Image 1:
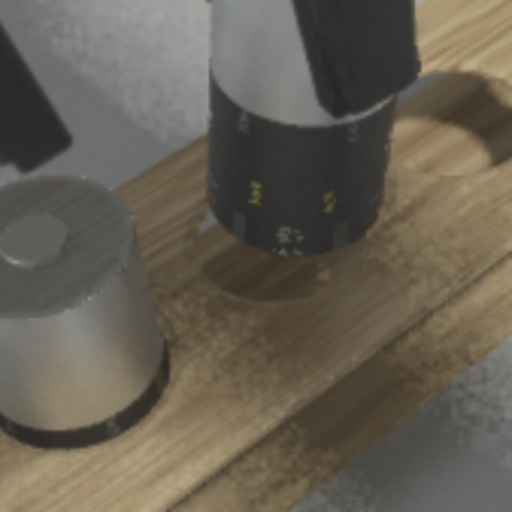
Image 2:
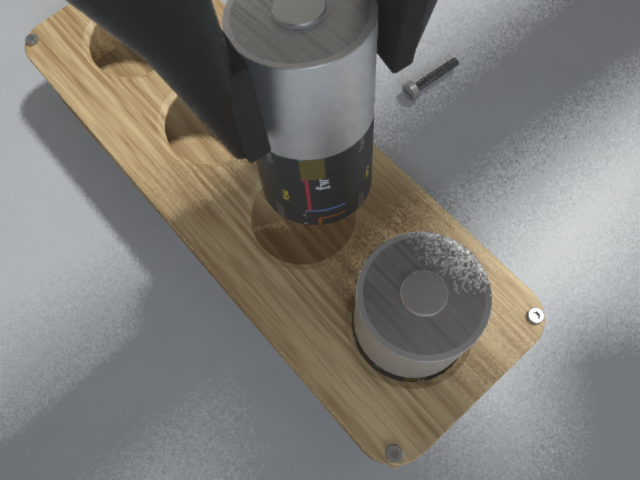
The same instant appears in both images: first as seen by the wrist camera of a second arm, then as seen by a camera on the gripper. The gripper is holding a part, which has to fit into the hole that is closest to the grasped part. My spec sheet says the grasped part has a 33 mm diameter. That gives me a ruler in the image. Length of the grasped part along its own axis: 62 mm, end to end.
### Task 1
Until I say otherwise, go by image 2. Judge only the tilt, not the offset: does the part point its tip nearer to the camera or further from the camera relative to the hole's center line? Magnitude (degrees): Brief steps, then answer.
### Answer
If it were straight, the part would be seen about 26° from end-on
It's seen about 35° from end-on
Its top leans 35 - 26 = 9° further from the camera, so its tip points nearer to the camera
Answer: nearer, 9°

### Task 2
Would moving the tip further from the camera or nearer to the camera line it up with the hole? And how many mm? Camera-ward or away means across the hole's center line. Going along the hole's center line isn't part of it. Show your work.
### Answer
Image 2: tip at (316, 178), hole at (303, 213)
Image 1: tip at (294, 193), hole at (279, 232)
Let g be the gap along the axis, d the offset away from image 2's camera, and s the offset to the right in image 2
s ≈ 5.6 mm
In image 2 it looks 9.6 mm out along the axis: 0.39 g + 0.92 d - 0.03 s = 9.6
In image 1 it looks 6.9 mm out along the axis: 0.69 g - 0.01 d - 0.72 s = 6.9
Solving: g = 15.9 mm, d = 3.9 mm
Answer: nearer, 3.9 mm
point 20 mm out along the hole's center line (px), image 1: (269, 159)
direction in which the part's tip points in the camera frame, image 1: [-0.10, 0.71, 0.70]
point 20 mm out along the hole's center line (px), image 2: (298, 186)
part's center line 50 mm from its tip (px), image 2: (303, 51)
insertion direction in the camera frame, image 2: [0.06, 0.35, 0.94]
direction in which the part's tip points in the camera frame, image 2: [0.07, 0.49, 0.87]
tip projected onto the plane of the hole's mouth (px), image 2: (318, 199)
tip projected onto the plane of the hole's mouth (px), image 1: (302, 250)

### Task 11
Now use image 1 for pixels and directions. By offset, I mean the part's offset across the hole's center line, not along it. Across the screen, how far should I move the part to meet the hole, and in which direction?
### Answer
3.9 mm to the left

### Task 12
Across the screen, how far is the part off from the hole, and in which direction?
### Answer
3.9 mm to the right
